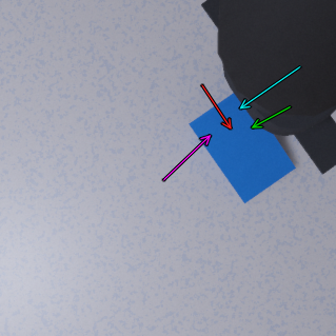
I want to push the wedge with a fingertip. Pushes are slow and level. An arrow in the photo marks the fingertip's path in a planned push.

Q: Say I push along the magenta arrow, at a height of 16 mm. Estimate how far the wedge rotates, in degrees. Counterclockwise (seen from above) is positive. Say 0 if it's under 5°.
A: -7
